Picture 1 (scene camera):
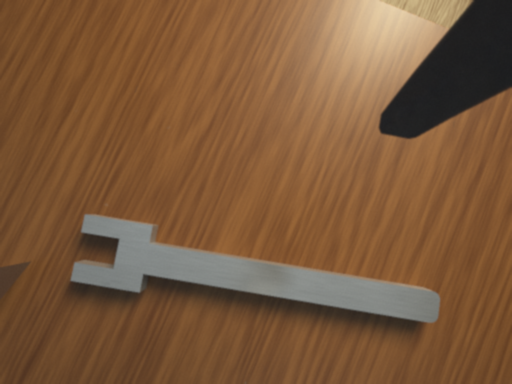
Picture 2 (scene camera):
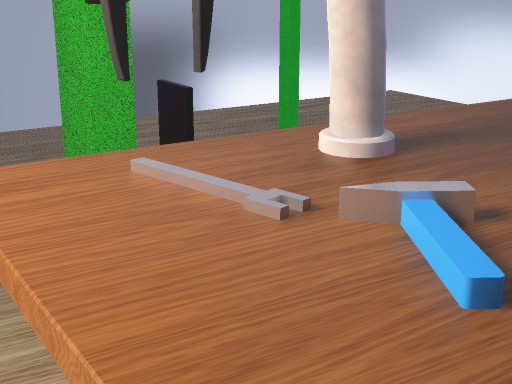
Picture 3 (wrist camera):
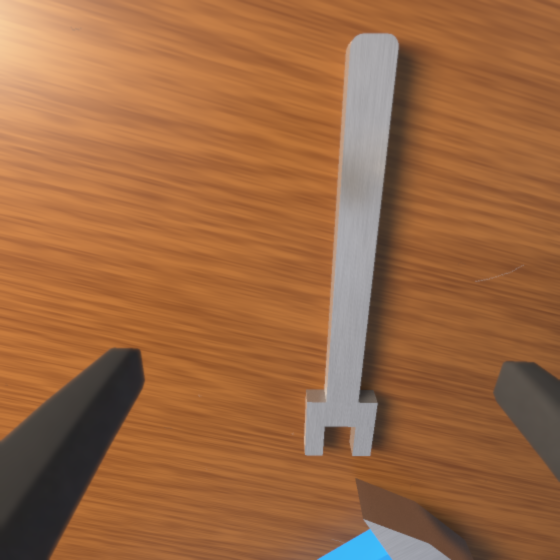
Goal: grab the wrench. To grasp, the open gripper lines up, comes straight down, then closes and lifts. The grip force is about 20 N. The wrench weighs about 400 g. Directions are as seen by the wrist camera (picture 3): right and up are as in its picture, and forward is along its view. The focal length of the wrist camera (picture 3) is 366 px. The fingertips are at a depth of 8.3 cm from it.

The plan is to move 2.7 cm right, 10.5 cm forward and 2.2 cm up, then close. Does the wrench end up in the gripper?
Yes.
